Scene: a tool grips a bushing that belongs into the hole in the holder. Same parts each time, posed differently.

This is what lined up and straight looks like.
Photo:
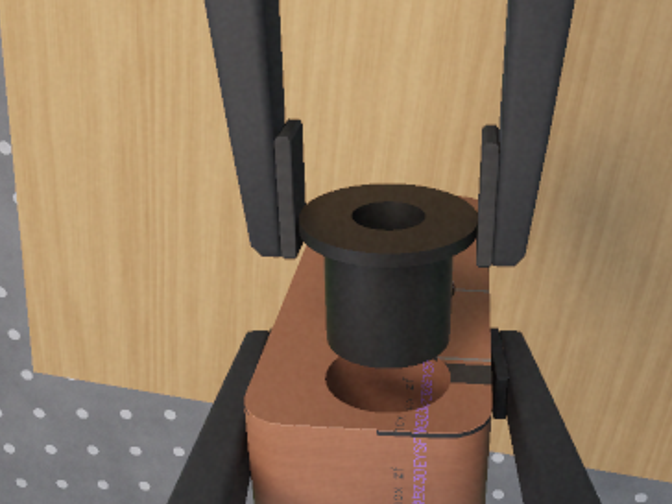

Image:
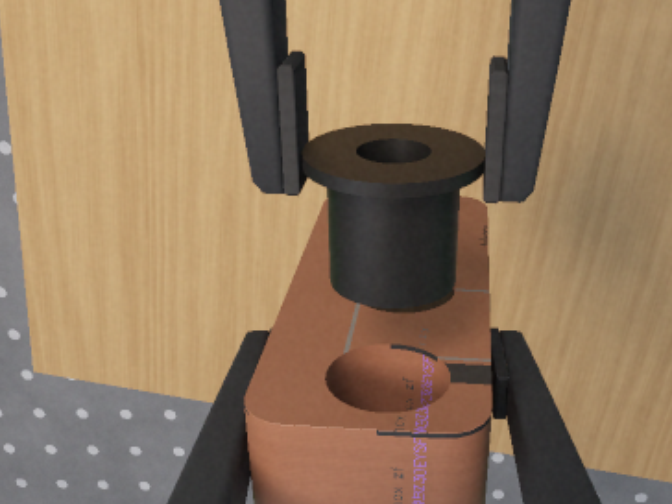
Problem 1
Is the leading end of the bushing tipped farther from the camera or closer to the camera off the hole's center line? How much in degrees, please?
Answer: 0°

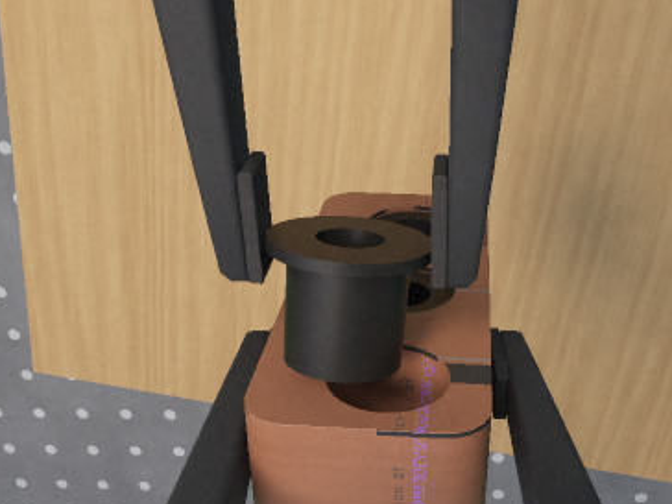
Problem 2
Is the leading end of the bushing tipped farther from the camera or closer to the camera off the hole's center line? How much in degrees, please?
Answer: 8° closer

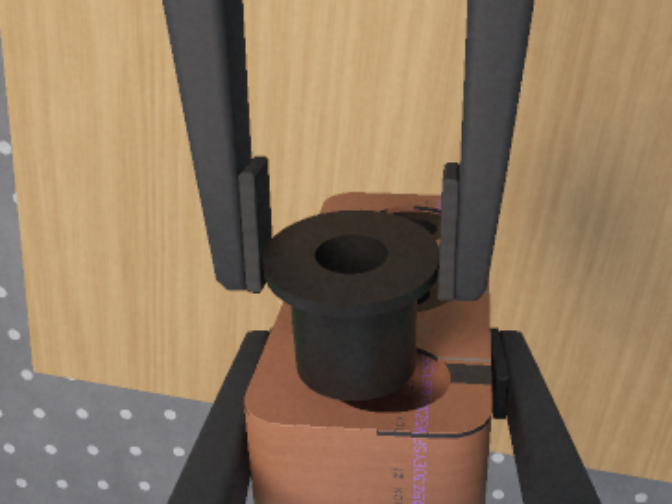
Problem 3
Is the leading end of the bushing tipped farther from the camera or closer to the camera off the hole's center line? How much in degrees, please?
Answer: 7° farther

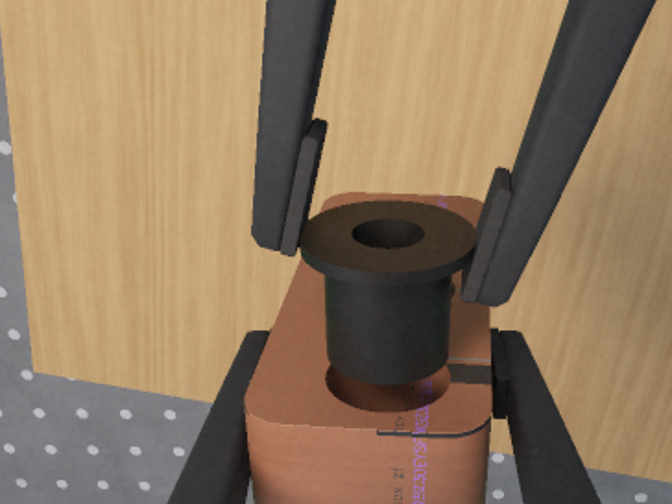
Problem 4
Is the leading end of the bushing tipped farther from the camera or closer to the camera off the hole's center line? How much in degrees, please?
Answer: 0°

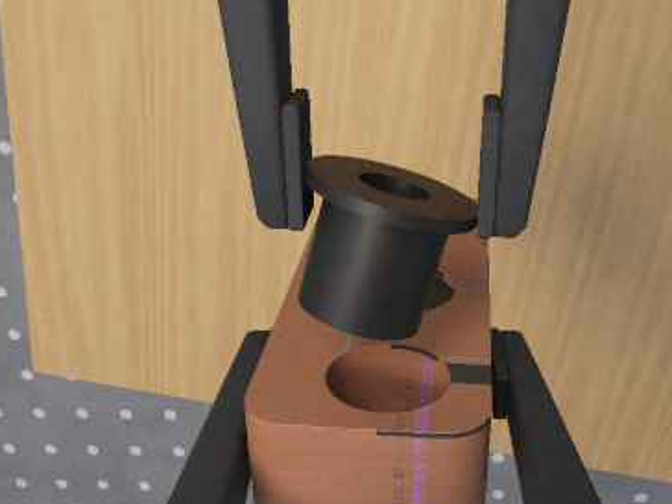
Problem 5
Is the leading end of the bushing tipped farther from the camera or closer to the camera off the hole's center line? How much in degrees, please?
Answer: 6° closer

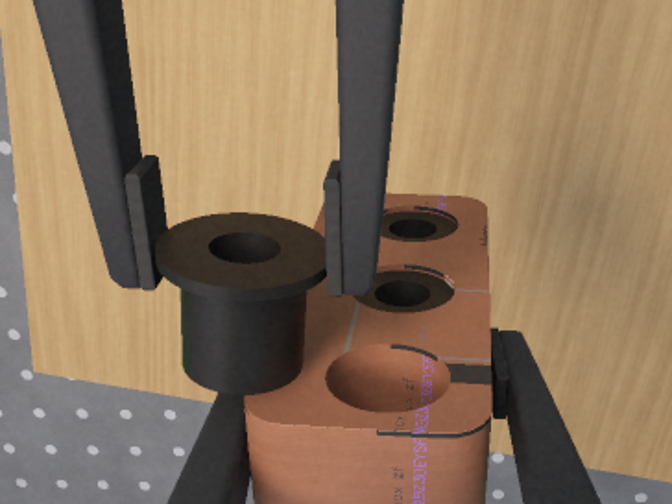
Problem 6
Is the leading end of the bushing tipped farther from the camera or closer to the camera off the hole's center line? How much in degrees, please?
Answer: 1° farther
